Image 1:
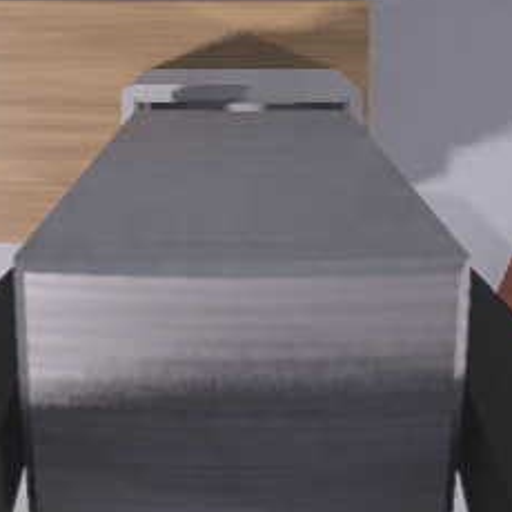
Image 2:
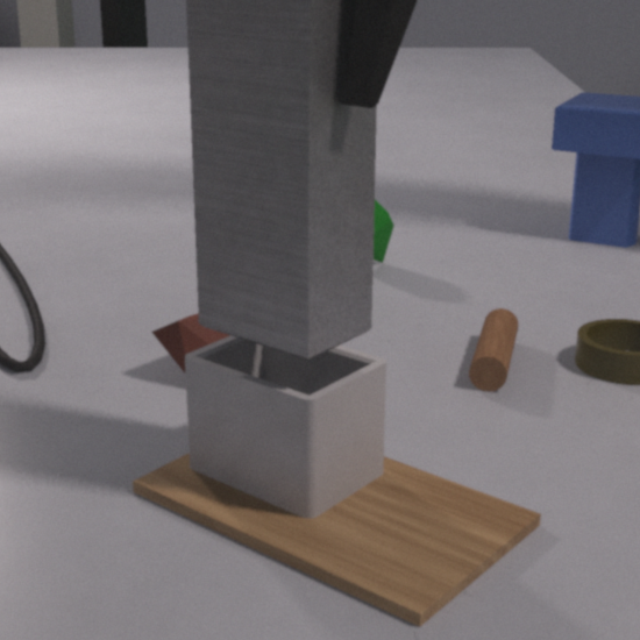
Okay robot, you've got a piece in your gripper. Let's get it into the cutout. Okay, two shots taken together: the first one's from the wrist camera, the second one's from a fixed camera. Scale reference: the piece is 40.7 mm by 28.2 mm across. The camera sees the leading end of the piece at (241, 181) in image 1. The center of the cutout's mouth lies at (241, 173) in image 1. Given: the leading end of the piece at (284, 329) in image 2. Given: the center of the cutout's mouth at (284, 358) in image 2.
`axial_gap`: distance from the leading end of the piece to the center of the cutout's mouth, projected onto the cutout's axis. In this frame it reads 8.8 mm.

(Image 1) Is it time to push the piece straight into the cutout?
Yes. It's lined up and straight, so push it straight in.
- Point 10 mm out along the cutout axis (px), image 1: (241, 183)
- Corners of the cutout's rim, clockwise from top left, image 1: (139, 103), (344, 103), (342, 240), (140, 240)
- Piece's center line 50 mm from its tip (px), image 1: (241, 250)
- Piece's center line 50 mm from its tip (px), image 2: (283, 156)
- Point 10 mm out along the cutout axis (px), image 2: (284, 326)
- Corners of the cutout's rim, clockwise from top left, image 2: (199, 355), (264, 328), (371, 361), (308, 393)
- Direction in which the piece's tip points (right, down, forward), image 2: [0.00, 0.93, 0.37]
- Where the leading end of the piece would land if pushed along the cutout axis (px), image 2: (284, 358)
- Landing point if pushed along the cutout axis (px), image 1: (241, 173)

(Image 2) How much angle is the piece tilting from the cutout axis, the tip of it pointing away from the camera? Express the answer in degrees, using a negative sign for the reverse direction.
0
